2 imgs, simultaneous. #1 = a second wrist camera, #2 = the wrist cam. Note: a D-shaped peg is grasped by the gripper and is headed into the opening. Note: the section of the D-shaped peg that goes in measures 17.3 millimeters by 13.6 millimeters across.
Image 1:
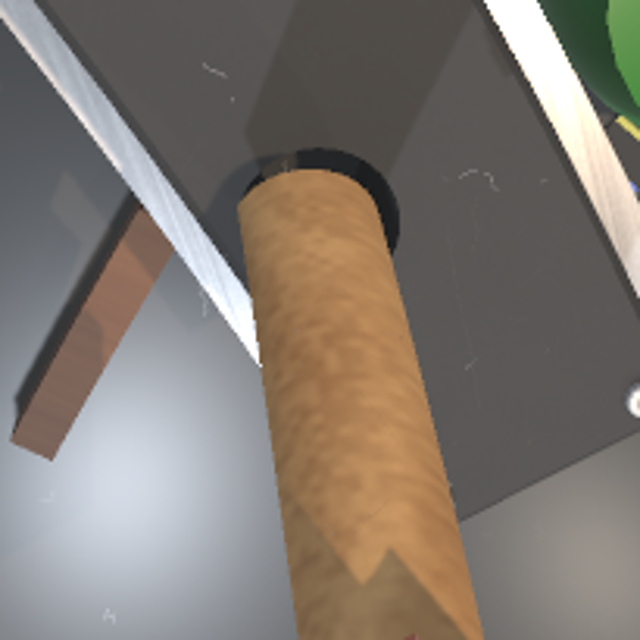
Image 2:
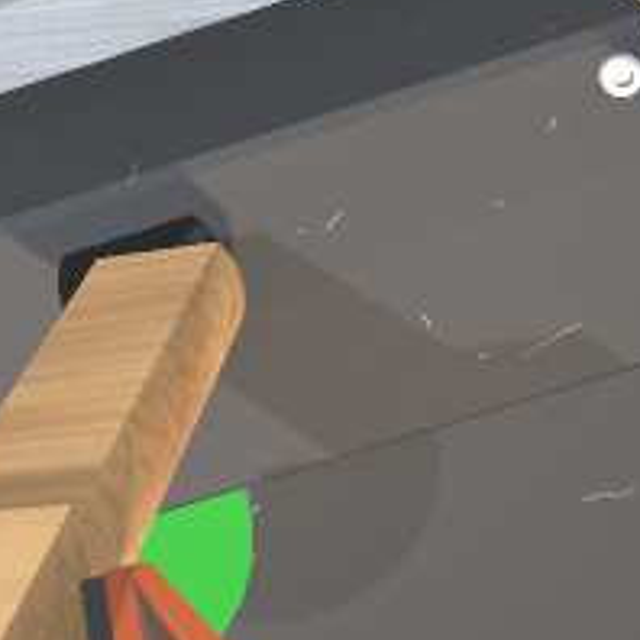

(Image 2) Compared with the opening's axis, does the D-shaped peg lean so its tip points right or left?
Right
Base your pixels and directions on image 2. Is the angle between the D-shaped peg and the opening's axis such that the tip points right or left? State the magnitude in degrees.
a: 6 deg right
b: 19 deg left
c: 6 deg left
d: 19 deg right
d
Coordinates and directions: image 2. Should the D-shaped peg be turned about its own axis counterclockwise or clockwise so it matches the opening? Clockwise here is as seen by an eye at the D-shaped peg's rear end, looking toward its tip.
Counterclockwise
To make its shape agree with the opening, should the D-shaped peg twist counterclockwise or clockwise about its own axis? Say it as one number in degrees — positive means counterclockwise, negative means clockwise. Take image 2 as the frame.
2
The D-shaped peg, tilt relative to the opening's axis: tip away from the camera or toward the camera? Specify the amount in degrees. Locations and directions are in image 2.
Away, 7 deg
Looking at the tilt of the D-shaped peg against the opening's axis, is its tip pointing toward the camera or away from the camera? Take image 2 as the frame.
Away
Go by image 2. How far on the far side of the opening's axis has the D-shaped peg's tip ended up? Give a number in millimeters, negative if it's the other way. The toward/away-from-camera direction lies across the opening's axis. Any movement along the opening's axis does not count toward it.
-1.1
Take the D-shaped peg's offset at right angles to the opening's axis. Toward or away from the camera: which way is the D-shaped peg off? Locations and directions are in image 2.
Toward the camera
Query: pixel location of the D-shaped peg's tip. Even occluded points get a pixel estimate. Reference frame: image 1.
(303, 224)
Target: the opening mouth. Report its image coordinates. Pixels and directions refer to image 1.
(318, 225)
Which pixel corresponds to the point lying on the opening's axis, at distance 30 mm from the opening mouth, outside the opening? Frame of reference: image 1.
(345, 314)
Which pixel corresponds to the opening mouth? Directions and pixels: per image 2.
(143, 280)
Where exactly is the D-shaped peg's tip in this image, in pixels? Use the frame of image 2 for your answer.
(169, 287)
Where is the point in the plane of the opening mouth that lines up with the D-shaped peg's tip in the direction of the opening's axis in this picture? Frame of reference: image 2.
(163, 266)
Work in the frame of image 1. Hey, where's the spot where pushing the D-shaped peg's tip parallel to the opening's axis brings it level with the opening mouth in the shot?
(300, 211)
